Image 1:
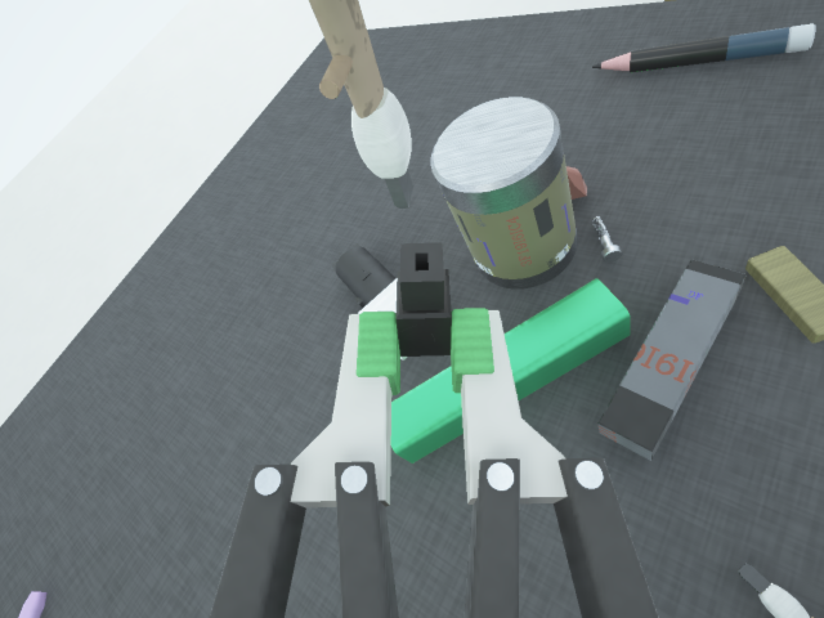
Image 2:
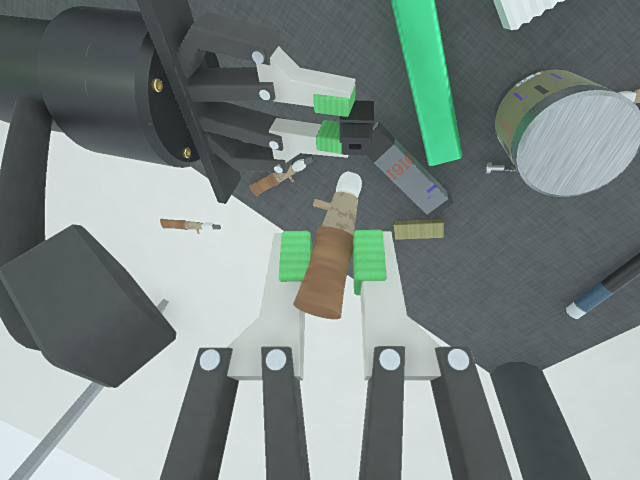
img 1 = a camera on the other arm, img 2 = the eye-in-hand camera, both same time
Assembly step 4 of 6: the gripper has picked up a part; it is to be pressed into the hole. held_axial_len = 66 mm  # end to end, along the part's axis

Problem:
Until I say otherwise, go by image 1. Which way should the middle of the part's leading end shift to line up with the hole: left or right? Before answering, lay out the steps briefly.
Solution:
Tip at (406,201), hole at (421,261)
Gap along the axis ≈ 14.7 mm
Pushed straight in, it lands at (410,261)
Its miss has a component of 11.2 px left
Scale that way ≈ 5.03 px/mm
Offset = 11.2 / 5.03 = 2.2 mm
Final answer: right
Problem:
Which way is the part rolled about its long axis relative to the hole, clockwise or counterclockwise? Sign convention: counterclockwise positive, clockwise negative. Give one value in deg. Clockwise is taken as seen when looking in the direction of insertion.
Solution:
-12
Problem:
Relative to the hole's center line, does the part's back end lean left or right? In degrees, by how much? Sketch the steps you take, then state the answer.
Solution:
Tip at (406,201)
30 mm back along its center line: (341,18)
If it were straight, that would be at (391,0)
The difference has a component of 49.9 px left
At about 8.22 px/mm, that's 49.9 / 8.22 = 6.1 mm
Its back end leans asin(6.1 / 30) = 12° that way, so its tip points right
Final answer: left, 12°
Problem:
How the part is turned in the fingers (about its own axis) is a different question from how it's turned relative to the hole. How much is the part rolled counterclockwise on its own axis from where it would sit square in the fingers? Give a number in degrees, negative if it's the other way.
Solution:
-14
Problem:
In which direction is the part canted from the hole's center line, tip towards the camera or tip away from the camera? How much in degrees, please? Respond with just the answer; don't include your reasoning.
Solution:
away, 5°
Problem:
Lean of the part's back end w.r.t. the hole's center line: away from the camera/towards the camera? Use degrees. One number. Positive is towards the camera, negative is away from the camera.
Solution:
5
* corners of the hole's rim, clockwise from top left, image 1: (415,253), (428,252), (428,270), (415,270)
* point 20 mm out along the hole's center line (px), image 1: (417,174)
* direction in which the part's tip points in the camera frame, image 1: [0.24, 0.54, 0.81]
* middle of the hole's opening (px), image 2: (355,146)
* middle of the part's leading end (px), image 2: (353,167)
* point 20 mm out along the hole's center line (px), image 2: (353,181)
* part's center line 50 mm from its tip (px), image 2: (329,262)
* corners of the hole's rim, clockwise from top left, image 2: (349,143), (361,144), (361,149), (348,149)
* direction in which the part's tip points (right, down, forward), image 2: [0.19, -0.66, 0.72]
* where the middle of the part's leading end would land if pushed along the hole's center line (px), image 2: (355,142)
